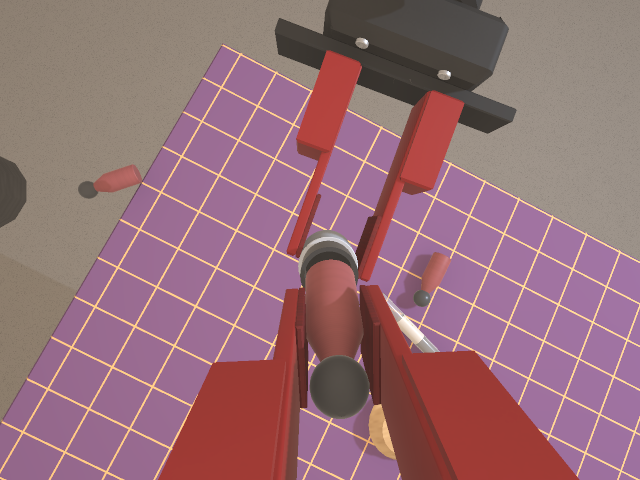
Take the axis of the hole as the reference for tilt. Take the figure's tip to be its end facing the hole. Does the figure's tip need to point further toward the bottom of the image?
Yes

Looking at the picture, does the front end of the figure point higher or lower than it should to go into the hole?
higher

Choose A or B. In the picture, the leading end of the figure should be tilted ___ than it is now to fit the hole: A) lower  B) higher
A

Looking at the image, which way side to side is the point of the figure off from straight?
Left

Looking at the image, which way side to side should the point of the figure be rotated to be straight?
Right
